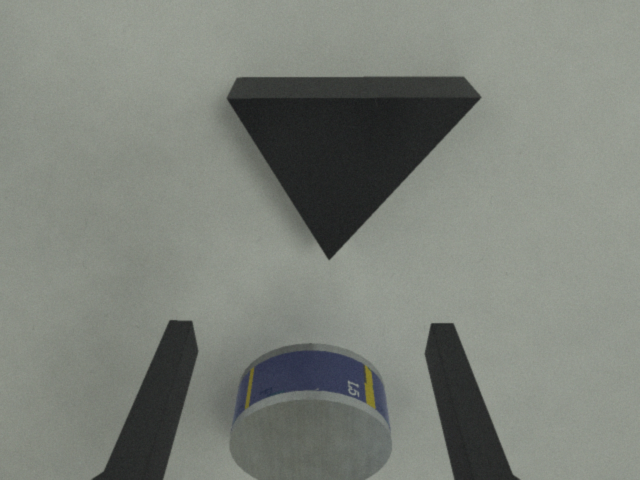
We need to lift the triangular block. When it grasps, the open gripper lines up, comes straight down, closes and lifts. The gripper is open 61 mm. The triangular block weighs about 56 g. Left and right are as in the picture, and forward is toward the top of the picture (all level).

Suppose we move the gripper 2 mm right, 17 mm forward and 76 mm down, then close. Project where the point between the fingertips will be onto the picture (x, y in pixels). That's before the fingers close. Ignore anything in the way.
(318, 153)

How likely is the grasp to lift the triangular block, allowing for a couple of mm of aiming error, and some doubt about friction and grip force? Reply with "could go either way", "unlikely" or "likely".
unlikely

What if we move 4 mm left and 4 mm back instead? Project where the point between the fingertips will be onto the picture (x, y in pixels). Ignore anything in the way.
(296, 349)

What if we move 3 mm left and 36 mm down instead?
(302, 255)

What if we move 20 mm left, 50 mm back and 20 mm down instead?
(257, 392)

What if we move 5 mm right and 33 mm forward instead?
(332, 233)
